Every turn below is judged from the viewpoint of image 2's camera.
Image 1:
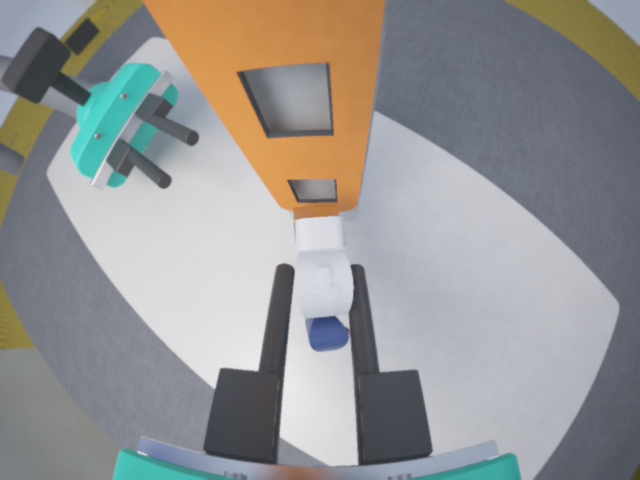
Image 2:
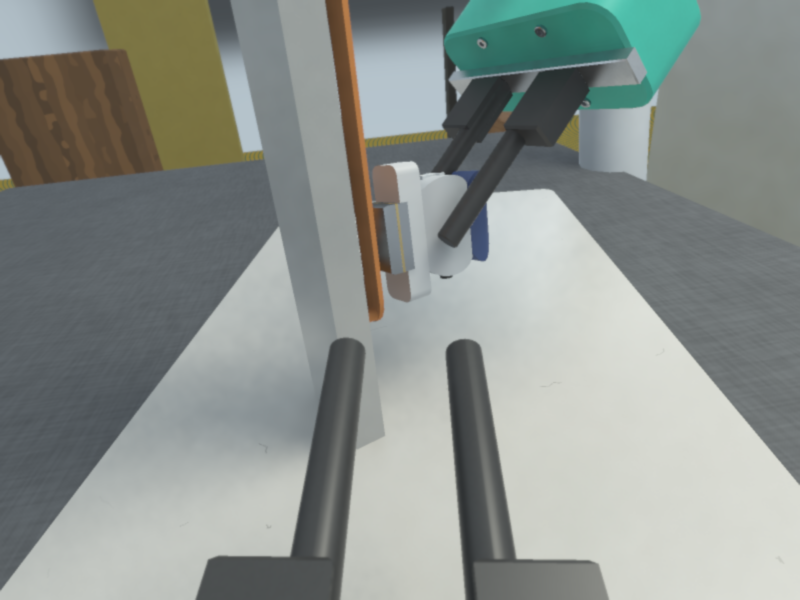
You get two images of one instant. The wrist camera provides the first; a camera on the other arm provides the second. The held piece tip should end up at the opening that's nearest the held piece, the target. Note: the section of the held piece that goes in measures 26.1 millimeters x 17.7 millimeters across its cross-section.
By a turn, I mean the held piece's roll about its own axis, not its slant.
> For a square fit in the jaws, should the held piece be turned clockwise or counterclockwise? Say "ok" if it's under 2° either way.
Clockwise

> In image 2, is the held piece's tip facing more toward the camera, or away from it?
Toward
